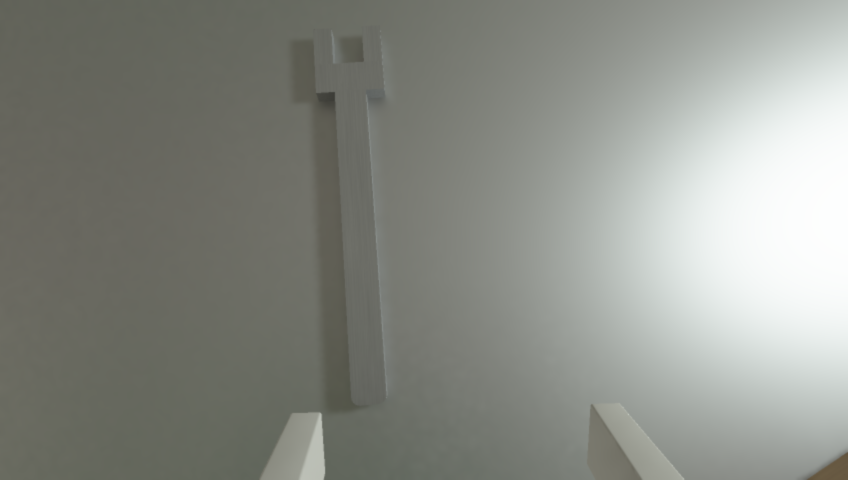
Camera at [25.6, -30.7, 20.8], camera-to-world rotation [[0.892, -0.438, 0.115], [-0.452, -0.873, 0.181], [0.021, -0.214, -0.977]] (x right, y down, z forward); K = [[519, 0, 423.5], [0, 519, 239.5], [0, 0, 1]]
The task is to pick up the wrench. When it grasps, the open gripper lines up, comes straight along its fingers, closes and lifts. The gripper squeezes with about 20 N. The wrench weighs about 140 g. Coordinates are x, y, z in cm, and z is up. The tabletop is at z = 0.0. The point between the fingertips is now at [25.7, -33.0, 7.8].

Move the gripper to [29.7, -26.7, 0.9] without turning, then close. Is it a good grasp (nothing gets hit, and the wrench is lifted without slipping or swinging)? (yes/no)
no

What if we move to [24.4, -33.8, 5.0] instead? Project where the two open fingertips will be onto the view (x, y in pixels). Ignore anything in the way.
[310, 477] and [532, 469]
